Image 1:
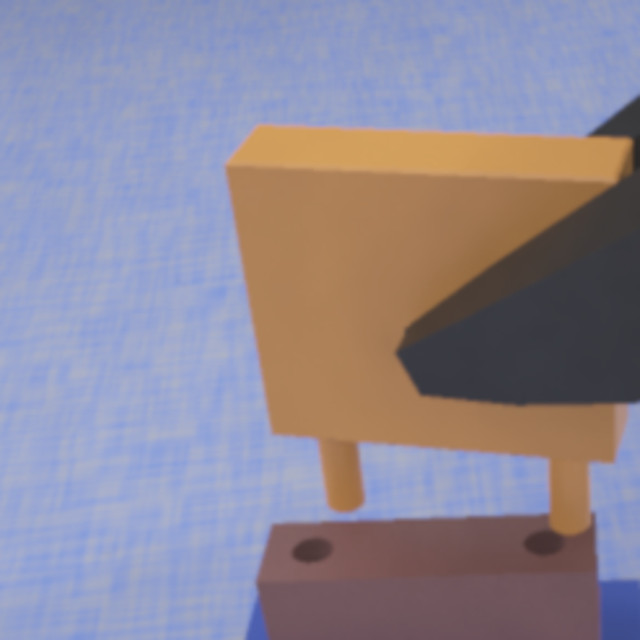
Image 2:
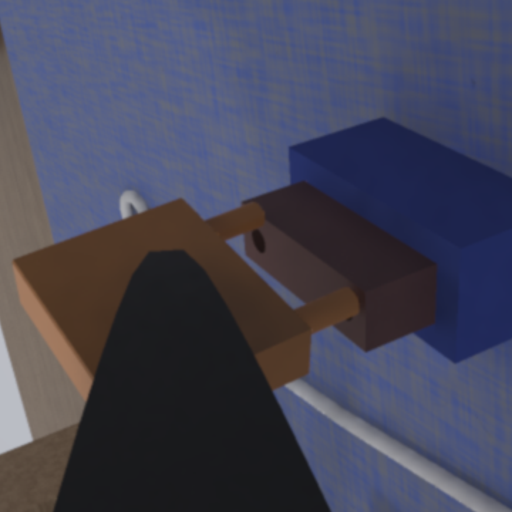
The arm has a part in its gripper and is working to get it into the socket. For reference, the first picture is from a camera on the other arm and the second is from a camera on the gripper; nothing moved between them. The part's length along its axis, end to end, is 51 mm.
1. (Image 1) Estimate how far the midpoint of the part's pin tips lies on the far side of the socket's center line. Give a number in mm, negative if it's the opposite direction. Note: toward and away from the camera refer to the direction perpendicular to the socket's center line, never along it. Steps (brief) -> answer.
Image 1: leading end at (456, 514), socket at (427, 546)
Image 2: leading end at (303, 254), socket at (298, 271)
Let g be the gap along the axis, d the offset away from image 1's camera, and s the offset to the right in image 1
s ≈ 4.3 mm
In image 1 it looks 3.7 mm out along the axis: 0.81 g + 0.58 d - 0.01 s = 3.7
In image 2 it looks -2.8 mm across the axis (down is positive): -0.89 d + 0.45 s = -2.8
Solving: g = 0.8 mm, d = 5.3 mm
So: 5.3
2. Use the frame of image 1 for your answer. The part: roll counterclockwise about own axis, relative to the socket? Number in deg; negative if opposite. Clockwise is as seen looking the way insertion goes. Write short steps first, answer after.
Across its leading end, its midline runs from (328, 502) to (589, 527)
Matched to the socket, that would run from (323, 516) to (591, 513)
So it's rolled about 10° clockwise
So: -10
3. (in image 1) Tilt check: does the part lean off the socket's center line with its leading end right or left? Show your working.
Leading end at (456, 514)
50 mm back along its center line: (427, 156)
If it were straight, that would be at (414, 152)
The difference has a component of 12.1 px right
At about 8.83 px/mm, that's 12.1 / 8.83 = 1.4 mm
Its tail end leans asin(1.4 / 50) = 2° that way, so its leading end points left
So: Left
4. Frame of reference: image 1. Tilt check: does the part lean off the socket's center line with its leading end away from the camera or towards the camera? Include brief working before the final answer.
Leading end at (456, 514)
50 mm back along its center line: (427, 156)
If it were straight, that would be at (414, 152)
The difference has a component of 4.6 px towards the camera
At about 3.41 px/mm, that's 4.6 / 3.41 = 1.3 mm
Its tail end leans asin(1.3 / 50) = 1° that way, so its leading end points away from the camera
So: Away
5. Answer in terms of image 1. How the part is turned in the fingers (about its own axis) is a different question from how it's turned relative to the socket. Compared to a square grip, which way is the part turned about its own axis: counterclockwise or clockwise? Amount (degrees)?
0°
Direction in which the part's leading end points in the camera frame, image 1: [0.06, 0.74, 0.67]
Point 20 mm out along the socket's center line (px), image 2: (210, 304)
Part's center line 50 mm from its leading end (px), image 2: (67, 351)
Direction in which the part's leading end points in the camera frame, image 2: [0.87, -0.35, 0.36]
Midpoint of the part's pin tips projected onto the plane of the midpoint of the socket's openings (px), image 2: (306, 252)
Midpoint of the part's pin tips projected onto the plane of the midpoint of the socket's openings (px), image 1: (457, 519)
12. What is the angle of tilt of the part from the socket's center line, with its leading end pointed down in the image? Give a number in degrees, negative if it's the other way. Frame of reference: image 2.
-2
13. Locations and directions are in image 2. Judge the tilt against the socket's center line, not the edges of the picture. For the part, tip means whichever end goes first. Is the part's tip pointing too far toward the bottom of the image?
No
